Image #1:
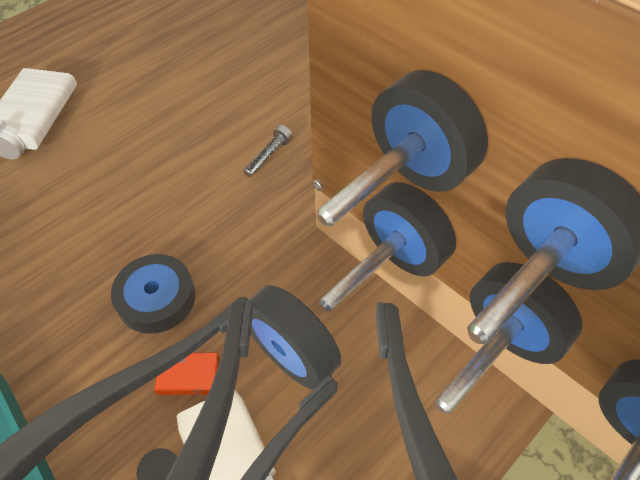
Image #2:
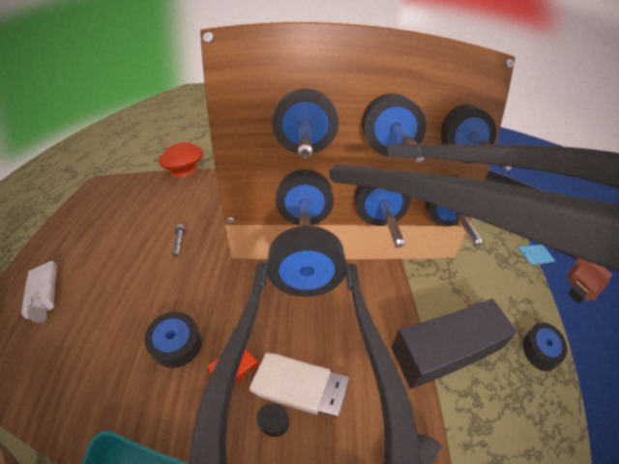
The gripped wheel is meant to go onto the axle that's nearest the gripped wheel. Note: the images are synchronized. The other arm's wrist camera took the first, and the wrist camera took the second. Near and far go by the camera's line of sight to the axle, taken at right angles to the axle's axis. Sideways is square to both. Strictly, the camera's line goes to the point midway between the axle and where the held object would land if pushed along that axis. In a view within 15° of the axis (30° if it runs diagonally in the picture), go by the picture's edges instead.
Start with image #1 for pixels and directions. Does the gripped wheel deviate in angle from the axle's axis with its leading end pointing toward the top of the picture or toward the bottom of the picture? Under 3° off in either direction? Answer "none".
none

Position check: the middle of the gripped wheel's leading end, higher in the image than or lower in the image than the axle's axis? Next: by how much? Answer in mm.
higher, 0.5 mm

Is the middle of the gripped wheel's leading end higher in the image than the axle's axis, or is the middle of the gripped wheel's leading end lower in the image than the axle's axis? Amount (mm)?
higher, 0.5 mm

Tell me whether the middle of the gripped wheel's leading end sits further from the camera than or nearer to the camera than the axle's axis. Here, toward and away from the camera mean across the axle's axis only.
nearer

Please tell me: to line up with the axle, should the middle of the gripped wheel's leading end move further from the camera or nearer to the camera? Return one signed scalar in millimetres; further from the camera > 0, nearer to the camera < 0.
3.6

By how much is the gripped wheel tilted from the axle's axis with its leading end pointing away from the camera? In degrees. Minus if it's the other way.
1
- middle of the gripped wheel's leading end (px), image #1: (301, 325)
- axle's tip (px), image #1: (322, 308)
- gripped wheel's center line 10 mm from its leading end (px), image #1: (282, 345)
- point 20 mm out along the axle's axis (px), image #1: (283, 344)
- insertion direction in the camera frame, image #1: [0.70, -0.59, 0.40]
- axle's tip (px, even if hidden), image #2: (304, 245)
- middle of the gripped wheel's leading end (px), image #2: (306, 255)
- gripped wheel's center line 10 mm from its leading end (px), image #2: (306, 269)
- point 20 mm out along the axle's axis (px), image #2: (304, 271)
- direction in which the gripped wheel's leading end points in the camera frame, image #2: [-0.04, -0.62, 0.79]
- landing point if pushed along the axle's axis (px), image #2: (306, 240)
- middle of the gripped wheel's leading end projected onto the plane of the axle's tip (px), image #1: (324, 305)
